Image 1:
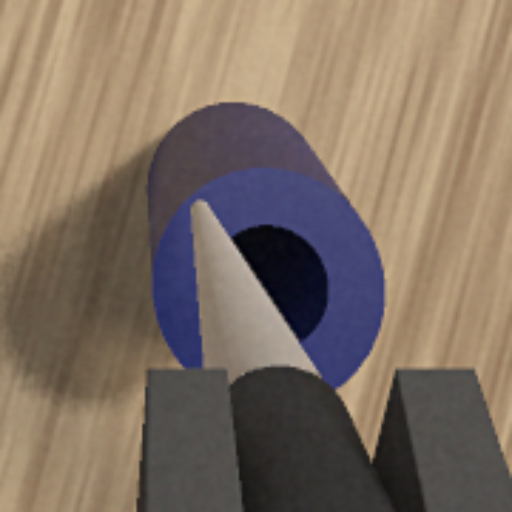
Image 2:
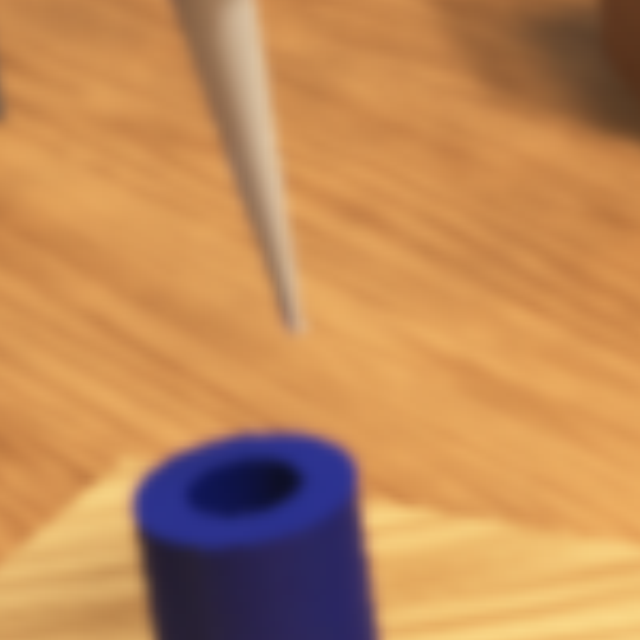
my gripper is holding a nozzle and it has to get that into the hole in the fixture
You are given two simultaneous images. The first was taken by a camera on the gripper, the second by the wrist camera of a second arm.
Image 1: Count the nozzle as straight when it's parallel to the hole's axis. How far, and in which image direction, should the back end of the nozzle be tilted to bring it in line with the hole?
3.7° to the left
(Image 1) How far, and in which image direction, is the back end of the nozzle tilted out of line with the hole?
3.7° to the right
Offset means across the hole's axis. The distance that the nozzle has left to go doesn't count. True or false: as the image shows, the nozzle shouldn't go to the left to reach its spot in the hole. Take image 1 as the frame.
True
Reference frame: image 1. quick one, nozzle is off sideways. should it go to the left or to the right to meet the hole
to the right
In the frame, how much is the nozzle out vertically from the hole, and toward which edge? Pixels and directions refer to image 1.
9.7 mm, toward the top edge
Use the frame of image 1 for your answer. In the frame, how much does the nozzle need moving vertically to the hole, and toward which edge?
9.7 mm, toward the bottom edge
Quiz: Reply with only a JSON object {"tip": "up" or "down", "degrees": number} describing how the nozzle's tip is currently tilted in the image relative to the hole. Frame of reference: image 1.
{"tip": "up", "degrees": 6.2}
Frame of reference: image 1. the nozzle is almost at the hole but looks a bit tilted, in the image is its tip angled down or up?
its tip is angled up.
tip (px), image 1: [200, 209]
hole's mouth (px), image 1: [268, 287]
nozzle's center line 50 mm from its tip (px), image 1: [295, 487]
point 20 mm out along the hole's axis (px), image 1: [289, 349]
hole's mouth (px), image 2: [244, 486]
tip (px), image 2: [295, 330]
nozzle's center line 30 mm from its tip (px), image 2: [231, 77]
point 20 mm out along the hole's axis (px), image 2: [217, 310]
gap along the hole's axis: 11.8 mm
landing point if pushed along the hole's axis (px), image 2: [309, 431]
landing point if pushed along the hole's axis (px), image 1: [194, 184]
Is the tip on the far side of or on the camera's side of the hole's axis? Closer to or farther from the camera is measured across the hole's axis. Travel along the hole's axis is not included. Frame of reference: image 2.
far side
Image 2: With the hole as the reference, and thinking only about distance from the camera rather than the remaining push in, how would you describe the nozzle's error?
Further from the camera than the target
